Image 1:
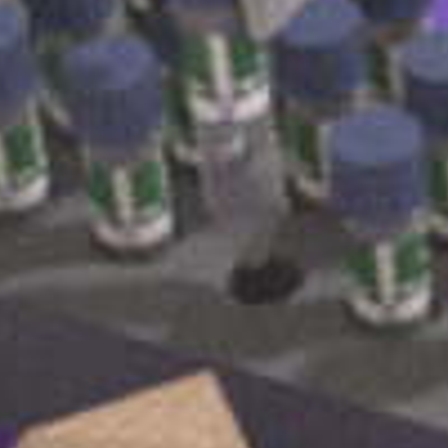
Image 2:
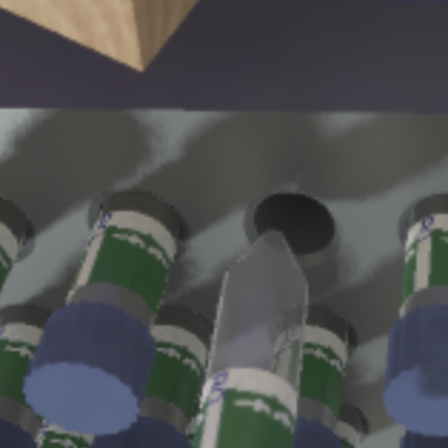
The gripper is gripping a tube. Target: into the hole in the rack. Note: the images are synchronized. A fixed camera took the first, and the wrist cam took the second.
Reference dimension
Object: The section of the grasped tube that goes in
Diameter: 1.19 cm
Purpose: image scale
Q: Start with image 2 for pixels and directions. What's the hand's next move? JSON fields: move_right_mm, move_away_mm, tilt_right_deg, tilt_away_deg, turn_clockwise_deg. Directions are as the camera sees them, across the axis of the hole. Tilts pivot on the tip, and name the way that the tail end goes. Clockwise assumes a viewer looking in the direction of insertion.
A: {"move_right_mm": 2.7, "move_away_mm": 3.4, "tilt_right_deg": -2, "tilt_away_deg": -1, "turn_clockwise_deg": 0}
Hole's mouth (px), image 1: x=262, y=274
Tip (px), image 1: x=254, y=261
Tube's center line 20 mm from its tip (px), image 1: x=238, y=157
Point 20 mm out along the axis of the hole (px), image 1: x=249, y=176
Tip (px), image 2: x=273, y=236
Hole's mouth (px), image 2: x=293, y=230
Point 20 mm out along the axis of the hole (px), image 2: x=276, y=321
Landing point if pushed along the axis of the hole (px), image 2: x=279, y=209
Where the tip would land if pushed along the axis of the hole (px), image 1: x=258, y=291
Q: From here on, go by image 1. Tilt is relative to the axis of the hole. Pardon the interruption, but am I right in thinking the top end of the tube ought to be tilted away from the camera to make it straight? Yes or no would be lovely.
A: No
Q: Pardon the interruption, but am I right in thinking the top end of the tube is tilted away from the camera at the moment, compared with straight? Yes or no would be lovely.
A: Yes
